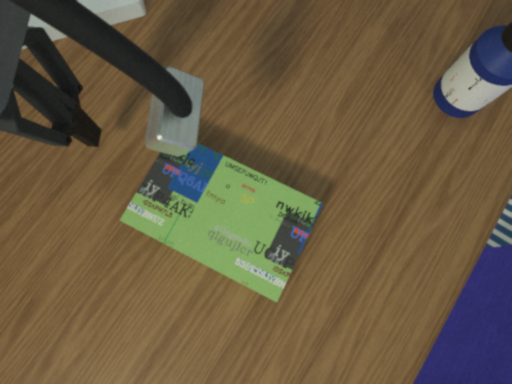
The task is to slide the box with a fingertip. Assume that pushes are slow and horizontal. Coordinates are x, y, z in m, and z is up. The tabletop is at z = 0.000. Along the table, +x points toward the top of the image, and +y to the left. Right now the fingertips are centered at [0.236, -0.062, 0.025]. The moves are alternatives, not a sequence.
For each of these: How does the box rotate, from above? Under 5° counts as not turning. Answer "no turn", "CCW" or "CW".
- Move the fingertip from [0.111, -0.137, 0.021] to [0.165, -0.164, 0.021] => no turn
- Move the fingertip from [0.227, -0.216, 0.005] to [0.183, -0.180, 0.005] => no turn
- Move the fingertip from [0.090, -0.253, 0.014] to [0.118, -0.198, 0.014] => CW
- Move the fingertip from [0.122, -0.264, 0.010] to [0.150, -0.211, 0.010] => no turn
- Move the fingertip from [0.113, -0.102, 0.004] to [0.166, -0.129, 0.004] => CW
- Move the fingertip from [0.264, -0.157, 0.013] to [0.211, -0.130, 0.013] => CCW
